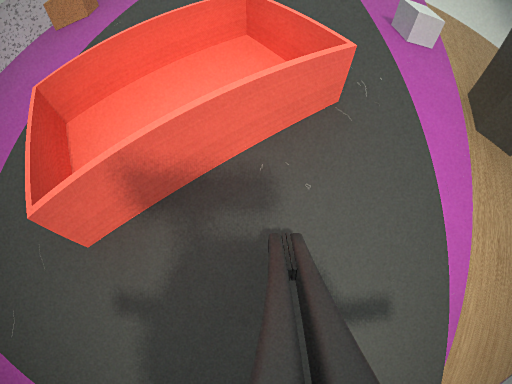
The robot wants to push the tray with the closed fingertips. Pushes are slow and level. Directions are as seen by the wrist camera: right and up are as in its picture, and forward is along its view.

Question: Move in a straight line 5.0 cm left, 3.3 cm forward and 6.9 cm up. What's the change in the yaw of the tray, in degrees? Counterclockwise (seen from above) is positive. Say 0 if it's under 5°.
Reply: 0

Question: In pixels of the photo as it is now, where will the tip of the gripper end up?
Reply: (194, 111)

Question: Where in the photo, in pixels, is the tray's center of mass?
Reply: (176, 88)

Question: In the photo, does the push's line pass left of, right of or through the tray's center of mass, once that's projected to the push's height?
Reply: Through it

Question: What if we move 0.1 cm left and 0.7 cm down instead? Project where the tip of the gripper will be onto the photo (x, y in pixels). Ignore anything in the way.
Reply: (282, 253)

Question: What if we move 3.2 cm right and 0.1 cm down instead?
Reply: (352, 236)

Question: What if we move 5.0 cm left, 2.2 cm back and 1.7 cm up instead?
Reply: (155, 202)

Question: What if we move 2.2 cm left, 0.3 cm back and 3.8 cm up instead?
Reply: (233, 151)
